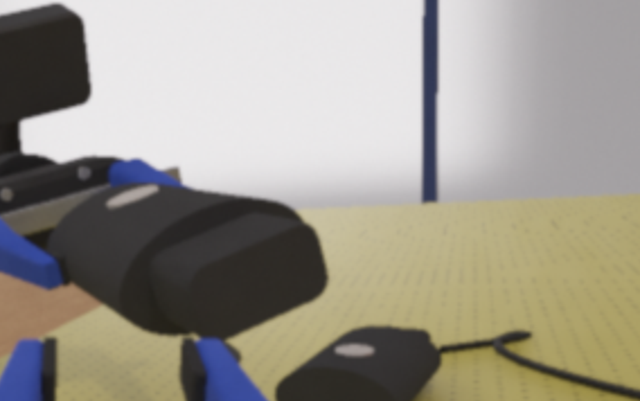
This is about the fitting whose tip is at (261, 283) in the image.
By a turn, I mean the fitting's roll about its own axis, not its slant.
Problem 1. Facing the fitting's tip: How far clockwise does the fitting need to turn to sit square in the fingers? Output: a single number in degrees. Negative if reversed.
6
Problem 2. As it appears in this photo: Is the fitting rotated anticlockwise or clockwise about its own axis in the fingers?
anticlockwise
